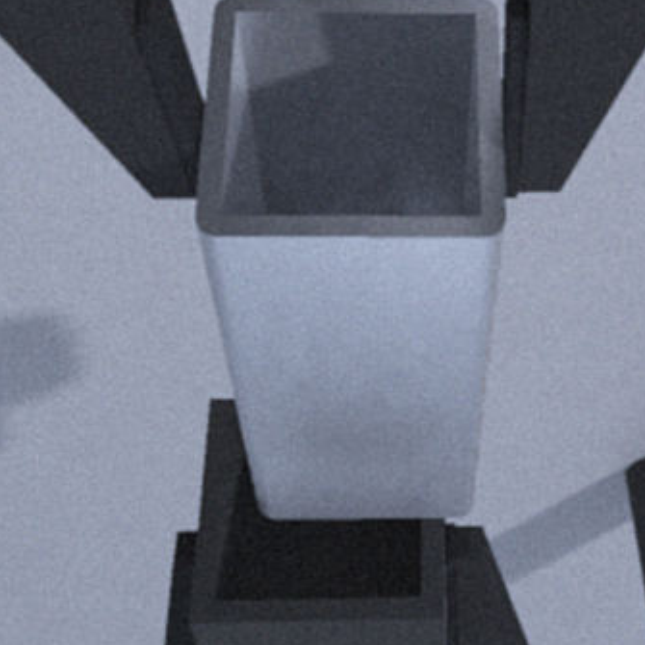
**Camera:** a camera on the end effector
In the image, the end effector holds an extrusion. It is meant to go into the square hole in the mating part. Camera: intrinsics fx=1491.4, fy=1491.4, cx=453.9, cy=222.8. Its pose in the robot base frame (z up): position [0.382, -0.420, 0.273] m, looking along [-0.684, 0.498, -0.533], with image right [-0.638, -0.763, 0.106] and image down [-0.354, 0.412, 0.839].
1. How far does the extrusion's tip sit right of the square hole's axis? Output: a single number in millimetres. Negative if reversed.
8.7

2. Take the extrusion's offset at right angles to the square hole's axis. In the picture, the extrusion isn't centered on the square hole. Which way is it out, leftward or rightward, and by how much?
Rightward, 8.7 mm

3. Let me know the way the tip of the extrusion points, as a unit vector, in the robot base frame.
[-0.75, 0.66, -0.02]

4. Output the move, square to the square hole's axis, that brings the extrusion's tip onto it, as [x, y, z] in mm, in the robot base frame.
[5.6, 6.5, 2.7]

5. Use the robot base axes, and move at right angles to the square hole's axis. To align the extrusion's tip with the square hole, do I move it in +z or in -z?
+z

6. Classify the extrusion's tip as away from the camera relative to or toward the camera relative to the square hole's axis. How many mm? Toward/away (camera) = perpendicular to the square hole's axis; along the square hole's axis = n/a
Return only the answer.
2.0 mm away

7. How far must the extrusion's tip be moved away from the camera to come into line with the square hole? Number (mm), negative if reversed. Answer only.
-2.0

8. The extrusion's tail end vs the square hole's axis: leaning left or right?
Right

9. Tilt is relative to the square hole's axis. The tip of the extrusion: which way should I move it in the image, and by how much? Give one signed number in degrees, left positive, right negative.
-2°

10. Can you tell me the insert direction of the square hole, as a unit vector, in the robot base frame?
[-0.77, 0.64, 0.06]

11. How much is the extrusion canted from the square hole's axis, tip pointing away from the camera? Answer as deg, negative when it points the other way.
5

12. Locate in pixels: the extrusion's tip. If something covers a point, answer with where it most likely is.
(367, 419)

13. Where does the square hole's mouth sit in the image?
(321, 503)

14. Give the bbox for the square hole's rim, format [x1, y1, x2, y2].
[213, 413, 421, 601]

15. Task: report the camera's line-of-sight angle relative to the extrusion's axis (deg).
24

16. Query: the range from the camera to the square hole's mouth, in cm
23.4 cm

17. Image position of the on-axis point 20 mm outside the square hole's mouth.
(309, 442)

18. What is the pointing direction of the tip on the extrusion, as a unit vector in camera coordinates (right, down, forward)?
[-0.03, 0.52, 0.85]

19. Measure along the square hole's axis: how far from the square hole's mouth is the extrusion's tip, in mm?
20.3 mm

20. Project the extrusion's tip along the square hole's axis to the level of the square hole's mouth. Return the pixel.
(375, 482)

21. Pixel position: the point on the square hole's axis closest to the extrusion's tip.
(309, 441)

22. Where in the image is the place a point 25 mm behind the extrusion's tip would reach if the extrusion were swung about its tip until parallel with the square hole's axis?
(356, 326)

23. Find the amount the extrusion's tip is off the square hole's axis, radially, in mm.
8.9
